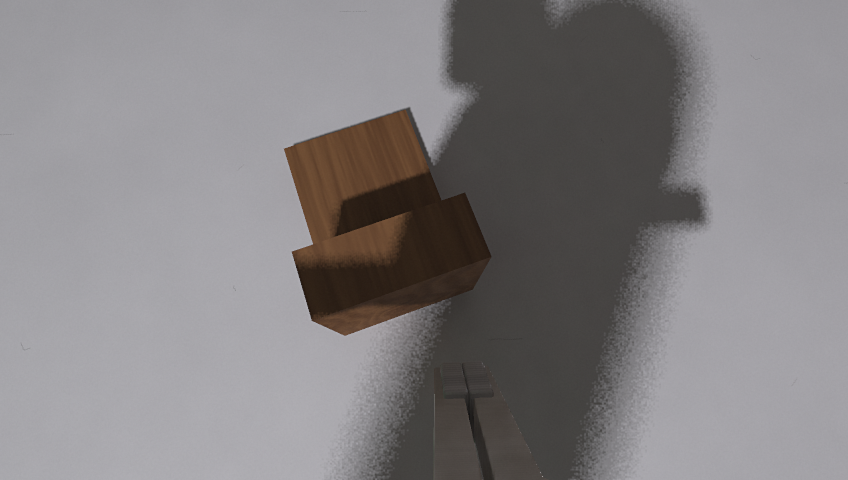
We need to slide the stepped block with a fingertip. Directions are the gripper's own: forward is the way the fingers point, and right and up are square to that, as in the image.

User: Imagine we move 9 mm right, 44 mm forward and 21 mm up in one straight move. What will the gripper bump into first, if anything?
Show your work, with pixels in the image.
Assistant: Path of the gripper's tip: (462, 384) to (474, 278)
Height above the table: 39 mm to 6 mm
After 34 mm, a finger hits the stepped block at (455, 287).
Answer: The stepped block
